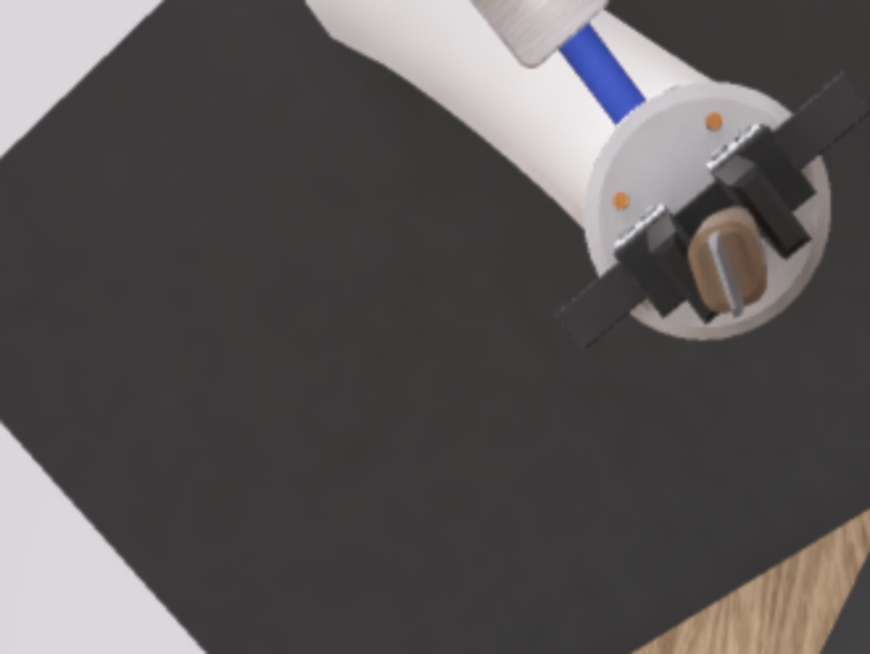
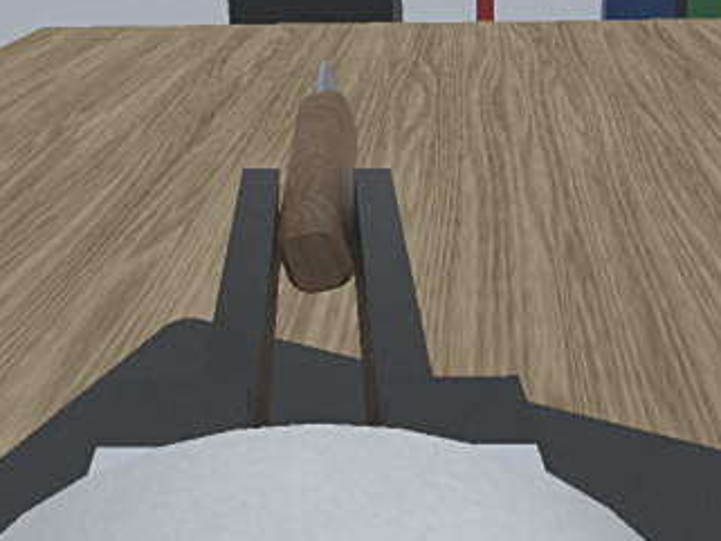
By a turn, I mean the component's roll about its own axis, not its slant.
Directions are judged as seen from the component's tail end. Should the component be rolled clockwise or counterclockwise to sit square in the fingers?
clockwise
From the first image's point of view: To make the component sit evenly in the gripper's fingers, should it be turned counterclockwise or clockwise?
counterclockwise
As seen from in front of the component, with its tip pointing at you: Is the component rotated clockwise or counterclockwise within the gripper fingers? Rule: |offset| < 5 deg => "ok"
clockwise
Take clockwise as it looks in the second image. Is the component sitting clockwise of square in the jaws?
no
